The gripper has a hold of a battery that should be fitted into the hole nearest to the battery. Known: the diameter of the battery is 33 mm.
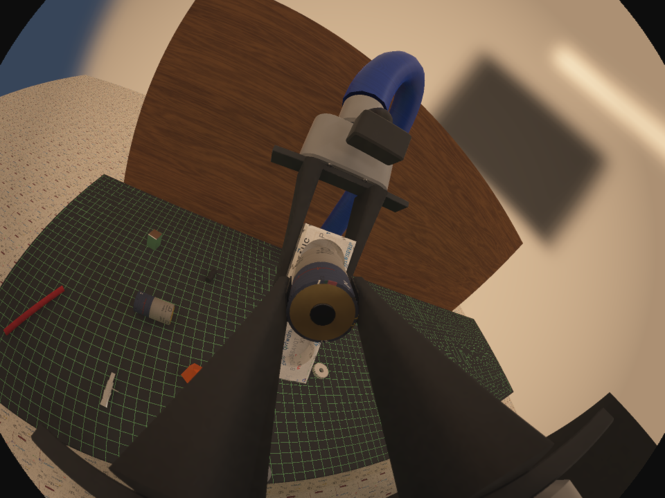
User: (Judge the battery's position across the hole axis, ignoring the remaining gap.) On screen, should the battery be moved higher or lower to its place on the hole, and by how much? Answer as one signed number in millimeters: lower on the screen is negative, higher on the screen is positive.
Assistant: +3 mm

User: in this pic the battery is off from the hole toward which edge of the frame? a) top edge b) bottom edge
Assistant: b

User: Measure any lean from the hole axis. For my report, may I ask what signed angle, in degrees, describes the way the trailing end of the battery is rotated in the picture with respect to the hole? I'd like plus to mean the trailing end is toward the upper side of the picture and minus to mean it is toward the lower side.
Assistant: -10°

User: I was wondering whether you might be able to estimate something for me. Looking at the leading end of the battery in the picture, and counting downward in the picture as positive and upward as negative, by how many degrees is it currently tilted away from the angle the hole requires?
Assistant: -10°

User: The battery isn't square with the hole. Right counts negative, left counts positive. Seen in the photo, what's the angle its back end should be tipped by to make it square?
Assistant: -11°

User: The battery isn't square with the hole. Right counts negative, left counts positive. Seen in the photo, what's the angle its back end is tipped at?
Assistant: 11°

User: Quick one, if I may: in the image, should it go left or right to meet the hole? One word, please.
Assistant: right
